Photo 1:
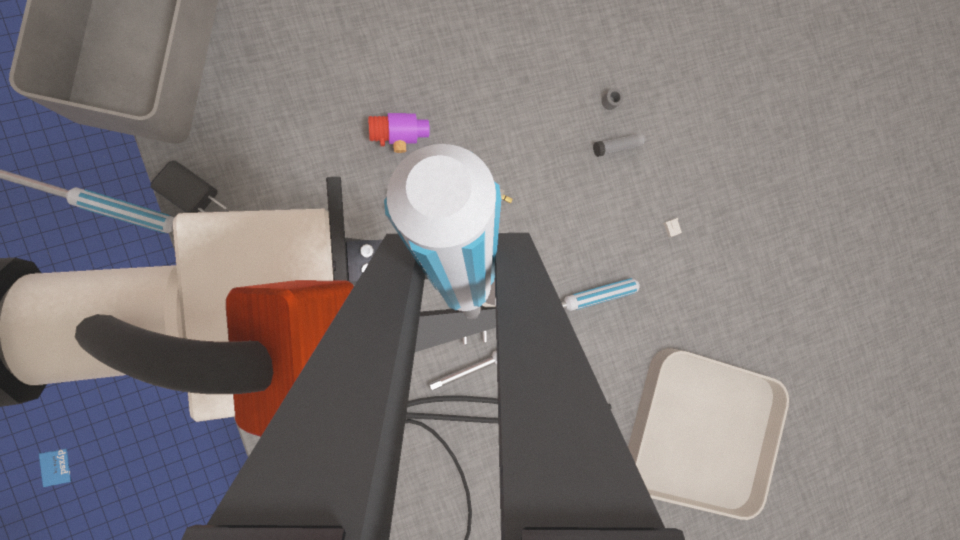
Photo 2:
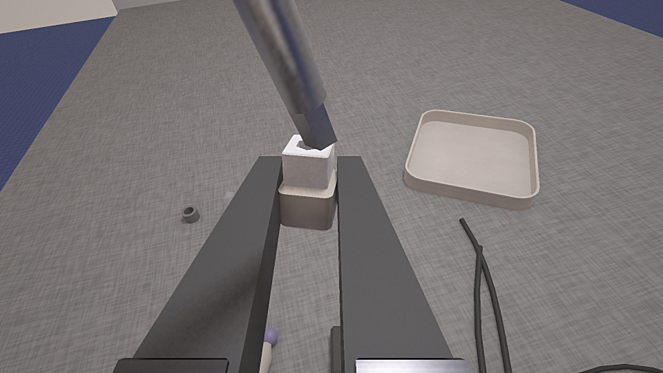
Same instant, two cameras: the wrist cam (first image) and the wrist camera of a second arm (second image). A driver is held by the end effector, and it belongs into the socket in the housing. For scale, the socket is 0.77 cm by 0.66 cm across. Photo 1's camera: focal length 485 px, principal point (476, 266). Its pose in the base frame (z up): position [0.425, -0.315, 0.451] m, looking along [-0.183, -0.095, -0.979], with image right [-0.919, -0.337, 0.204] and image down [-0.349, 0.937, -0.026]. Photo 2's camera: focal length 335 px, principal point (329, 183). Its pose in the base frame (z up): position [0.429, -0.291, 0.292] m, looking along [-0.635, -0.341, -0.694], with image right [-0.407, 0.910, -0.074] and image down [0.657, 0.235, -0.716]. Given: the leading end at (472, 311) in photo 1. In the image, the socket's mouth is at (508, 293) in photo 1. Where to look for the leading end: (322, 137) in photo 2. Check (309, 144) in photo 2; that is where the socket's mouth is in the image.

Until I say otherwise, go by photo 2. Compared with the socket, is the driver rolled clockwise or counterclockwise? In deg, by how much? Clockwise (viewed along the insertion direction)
2.3 degrees counterclockwise

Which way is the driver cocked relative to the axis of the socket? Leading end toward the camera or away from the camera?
Away

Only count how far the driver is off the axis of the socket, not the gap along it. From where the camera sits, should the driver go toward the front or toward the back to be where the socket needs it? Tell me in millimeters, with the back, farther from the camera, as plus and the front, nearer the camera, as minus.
+25 mm

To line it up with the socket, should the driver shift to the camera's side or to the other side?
the other side

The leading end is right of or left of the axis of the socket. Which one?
Right

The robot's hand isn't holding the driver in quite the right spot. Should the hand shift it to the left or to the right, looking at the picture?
It should shift it to the left.

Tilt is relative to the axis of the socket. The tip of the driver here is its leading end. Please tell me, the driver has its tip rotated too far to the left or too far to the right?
Too far to the right.

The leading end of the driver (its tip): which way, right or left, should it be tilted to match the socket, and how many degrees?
Left, 17.3°
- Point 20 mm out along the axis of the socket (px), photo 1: (532, 298)
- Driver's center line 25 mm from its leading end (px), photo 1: (470, 303)
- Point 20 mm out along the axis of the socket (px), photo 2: (309, 67)
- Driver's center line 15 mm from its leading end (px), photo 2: (295, 73)
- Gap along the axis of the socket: 12 mm
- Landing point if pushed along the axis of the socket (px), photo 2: (321, 192)
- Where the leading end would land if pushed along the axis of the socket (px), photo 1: (459, 307)
